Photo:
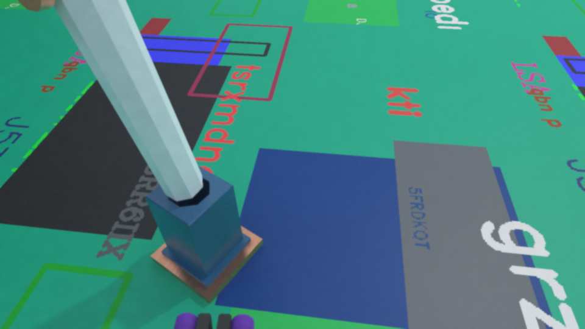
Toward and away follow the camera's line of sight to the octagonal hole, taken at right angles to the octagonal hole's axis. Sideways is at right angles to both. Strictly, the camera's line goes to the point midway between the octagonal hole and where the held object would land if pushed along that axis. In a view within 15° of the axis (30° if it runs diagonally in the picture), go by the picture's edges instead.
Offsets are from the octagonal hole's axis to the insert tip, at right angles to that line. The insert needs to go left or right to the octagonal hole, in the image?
Right
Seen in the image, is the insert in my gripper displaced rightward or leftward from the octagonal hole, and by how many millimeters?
Leftward, 0.9 mm
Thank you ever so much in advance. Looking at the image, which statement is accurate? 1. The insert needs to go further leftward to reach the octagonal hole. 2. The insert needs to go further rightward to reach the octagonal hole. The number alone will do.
2
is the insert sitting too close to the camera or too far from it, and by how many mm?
too far from the camera, 1.6 mm
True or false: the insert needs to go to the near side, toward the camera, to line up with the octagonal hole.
True
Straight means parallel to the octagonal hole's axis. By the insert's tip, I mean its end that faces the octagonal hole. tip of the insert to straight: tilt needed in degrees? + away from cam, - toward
-3°
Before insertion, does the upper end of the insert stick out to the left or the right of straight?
left
